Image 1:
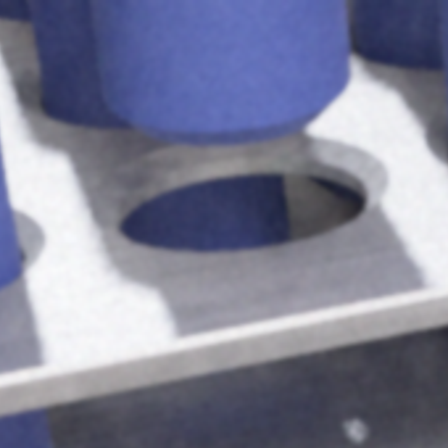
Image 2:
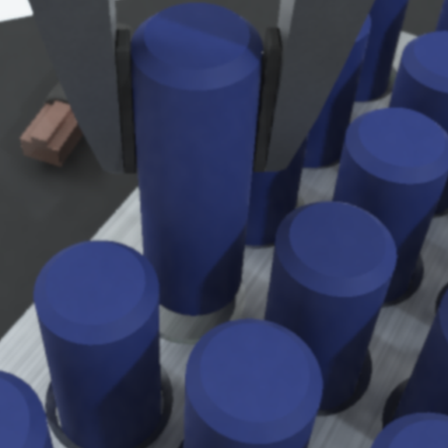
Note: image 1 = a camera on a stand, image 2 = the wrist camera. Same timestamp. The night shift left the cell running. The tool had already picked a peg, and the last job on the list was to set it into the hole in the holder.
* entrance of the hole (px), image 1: [240, 190]
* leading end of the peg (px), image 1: [230, 109]
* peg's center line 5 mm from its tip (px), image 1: [223, 47]
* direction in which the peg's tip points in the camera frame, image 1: [0.02, 0.86, 0.51]
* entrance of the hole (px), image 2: [187, 293]
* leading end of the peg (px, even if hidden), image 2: [193, 279]
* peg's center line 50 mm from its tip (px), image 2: [195, 88]
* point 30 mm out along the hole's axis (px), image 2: [189, 194]
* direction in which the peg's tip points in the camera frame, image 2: [0.02, 0.69, 0.72]
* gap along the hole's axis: 6.1 mm
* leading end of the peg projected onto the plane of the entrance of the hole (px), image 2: [192, 297]
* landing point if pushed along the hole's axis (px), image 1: [239, 183]
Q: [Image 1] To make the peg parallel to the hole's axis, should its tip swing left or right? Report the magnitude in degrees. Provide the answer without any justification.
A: right, 1°
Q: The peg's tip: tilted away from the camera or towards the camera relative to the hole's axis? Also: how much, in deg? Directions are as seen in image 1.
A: 0°
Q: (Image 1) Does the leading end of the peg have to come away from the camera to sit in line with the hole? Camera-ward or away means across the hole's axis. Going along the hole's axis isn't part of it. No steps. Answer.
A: no
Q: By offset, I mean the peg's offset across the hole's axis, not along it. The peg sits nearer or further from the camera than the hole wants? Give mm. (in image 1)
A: Further, 1.4 mm.
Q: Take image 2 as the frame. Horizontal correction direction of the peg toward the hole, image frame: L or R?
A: L
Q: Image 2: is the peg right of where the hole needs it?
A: yes
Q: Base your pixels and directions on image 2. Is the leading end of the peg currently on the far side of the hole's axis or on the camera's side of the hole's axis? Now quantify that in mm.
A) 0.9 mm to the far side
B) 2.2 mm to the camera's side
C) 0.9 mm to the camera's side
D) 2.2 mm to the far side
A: C
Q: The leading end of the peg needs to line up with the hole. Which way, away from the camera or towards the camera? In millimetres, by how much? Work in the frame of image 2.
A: away, 0.9 mm
